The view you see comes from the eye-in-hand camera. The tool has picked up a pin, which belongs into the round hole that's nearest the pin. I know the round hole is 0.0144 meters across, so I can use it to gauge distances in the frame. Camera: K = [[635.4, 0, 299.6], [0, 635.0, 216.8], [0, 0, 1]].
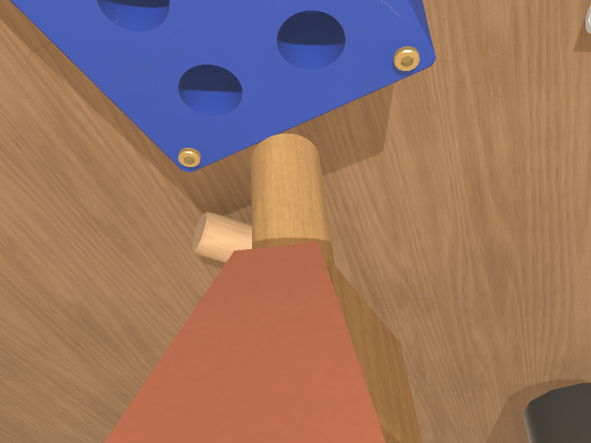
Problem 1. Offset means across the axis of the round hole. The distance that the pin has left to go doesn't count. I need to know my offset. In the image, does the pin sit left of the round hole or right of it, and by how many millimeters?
Left of it, 5.0 mm
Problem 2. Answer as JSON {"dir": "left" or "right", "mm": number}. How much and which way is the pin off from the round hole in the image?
{"dir": "left", "mm": 5.0}
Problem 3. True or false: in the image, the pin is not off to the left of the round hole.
False
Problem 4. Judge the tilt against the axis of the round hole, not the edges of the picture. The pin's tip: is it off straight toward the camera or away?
Away, by 5°.
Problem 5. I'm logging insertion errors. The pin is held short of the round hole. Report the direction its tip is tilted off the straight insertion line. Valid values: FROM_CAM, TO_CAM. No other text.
FROM_CAM
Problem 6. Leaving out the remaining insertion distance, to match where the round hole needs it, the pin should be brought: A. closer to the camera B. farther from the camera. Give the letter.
A
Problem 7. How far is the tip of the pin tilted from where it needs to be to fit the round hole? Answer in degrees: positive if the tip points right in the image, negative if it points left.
-4°
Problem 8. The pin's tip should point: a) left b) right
b
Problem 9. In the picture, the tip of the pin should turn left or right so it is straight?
right
